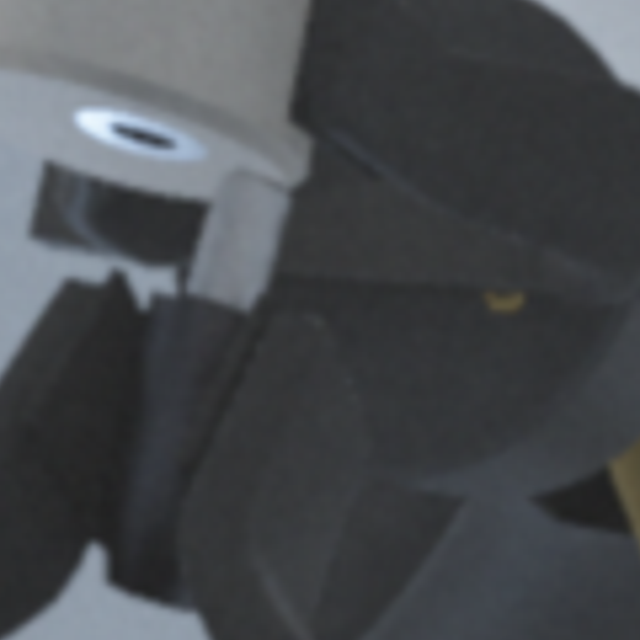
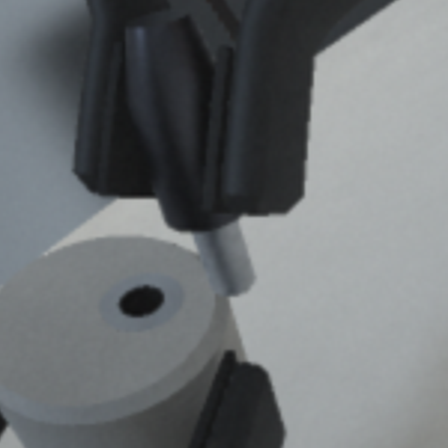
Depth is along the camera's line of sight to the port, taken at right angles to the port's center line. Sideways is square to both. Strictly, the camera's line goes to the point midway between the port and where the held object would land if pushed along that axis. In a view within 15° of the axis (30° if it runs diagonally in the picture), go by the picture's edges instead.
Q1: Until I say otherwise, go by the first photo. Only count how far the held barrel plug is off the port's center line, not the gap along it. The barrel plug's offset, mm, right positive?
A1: 9.6 mm
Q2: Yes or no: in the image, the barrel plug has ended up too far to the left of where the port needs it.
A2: No
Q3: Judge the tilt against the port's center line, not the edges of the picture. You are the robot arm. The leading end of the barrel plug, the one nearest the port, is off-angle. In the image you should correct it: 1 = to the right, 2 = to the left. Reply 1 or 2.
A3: 2
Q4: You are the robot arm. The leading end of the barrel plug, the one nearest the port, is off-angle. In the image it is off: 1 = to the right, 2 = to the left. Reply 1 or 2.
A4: 1
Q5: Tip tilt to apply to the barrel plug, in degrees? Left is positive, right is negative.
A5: +7°
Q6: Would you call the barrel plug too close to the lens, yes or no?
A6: Yes
